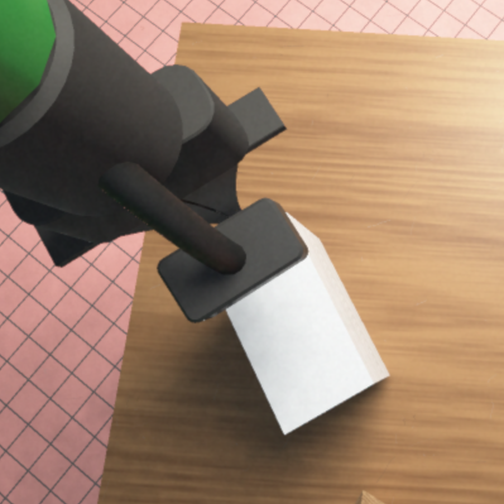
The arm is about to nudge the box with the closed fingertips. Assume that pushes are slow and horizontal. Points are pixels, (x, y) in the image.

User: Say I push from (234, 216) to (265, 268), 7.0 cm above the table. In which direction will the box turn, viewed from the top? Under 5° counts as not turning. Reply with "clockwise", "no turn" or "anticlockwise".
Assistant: no turn
